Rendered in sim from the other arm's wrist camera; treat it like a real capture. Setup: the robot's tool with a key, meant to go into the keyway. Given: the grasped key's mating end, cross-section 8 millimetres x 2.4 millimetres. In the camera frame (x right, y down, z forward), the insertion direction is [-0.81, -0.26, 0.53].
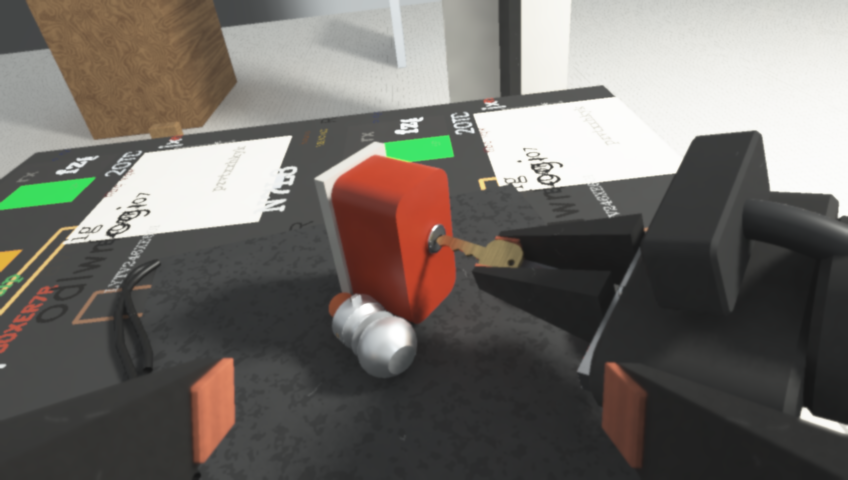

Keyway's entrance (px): [437, 239]
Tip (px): [438, 240]
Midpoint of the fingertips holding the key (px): [488, 259]
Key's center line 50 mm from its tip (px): [517, 266]
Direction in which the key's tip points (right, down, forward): [-0.80, -0.26, 0.54]
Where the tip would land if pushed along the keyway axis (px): [435, 239]
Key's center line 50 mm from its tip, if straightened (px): [518, 265]
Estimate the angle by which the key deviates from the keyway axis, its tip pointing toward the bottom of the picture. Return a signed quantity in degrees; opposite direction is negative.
0
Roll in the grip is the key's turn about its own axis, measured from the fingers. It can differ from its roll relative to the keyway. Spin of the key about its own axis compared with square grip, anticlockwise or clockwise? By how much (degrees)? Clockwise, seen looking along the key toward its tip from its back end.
Unclear from this view: probably between 9° clockwise and 24° anticlockwise. A closer look or another angle would help.
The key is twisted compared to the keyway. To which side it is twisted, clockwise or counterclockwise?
Counterclockwise
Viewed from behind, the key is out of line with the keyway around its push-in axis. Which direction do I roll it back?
Clockwise
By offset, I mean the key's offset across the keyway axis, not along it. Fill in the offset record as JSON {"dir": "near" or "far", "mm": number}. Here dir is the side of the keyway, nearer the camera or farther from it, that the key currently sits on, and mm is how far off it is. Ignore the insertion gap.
{"dir": "near", "mm": 1.9}
